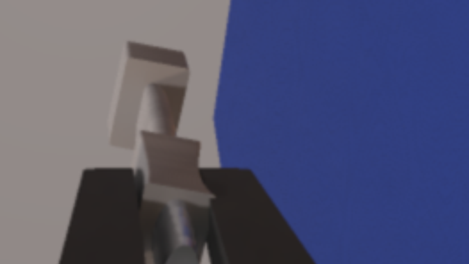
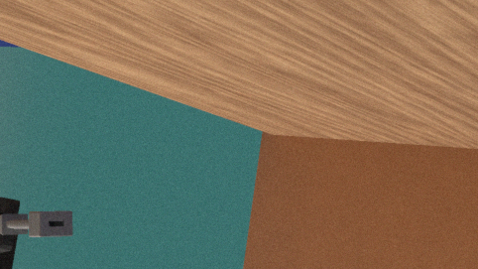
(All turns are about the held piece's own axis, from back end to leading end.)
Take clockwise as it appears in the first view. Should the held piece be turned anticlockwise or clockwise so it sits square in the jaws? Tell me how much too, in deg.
11 deg anticlockwise

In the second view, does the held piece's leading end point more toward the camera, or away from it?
Toward

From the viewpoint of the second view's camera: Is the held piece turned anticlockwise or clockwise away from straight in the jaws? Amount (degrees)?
11 deg anticlockwise

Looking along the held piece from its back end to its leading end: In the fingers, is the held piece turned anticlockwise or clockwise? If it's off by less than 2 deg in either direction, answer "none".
Clockwise

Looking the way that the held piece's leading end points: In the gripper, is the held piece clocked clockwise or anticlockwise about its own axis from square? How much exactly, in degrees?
11 deg clockwise
